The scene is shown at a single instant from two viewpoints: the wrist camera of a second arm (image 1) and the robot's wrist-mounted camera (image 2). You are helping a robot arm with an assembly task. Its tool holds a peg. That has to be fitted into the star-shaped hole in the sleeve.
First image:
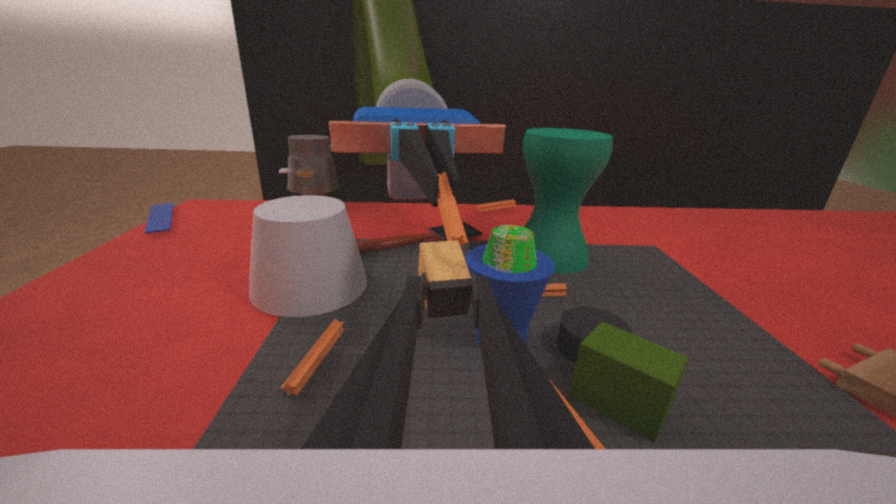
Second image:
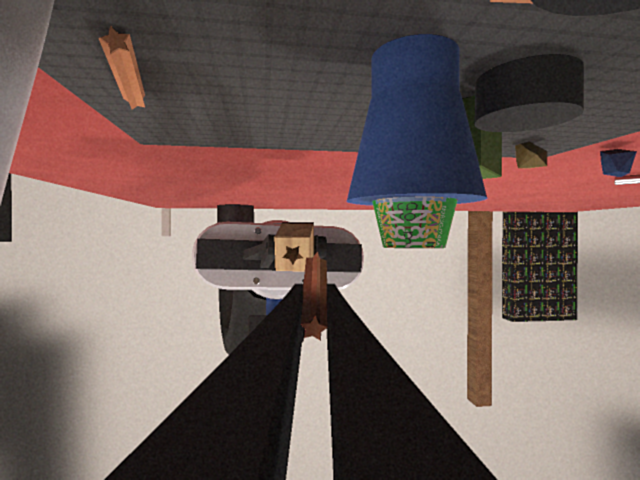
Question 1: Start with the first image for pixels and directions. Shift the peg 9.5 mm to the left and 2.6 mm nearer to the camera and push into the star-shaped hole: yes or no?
No. Swing the peg's back end 2° to the left, pivoting on its tip. Twist it 27° clockwise, as seen from its back end. Then make that move, and guide it straight in.
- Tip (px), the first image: (458, 242)
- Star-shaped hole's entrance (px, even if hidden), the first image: (437, 256)
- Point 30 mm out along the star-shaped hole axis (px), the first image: (425, 211)
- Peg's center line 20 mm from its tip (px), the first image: (450, 213)
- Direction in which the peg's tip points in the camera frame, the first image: [0.16, 0.66, -0.73]
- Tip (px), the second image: (315, 261)
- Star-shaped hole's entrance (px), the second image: (292, 254)
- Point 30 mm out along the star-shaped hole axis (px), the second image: (282, 284)
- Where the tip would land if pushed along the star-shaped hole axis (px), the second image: (316, 255)
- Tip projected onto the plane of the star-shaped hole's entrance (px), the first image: (462, 253)
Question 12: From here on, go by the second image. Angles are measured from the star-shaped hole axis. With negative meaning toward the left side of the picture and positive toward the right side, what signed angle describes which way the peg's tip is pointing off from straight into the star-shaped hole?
-2°
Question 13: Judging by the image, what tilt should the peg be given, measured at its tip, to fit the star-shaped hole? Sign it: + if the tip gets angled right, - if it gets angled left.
2°
